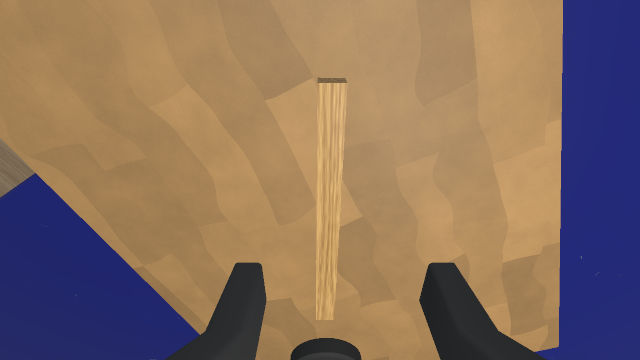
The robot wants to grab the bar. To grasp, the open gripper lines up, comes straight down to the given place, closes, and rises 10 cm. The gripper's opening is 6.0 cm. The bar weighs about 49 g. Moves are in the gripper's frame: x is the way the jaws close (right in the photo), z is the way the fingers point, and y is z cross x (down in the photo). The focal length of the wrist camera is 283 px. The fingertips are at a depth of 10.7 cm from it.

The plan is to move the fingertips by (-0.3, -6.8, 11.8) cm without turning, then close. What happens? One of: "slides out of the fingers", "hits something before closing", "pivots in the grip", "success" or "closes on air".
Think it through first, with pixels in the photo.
Open fingertips: (281, 54) and (378, 54)
Their height above the table: 1.1 cm
Way in: clear.
Between the pads: nothing. They close 0.4 cm to the side of it.
Answer: closes on air
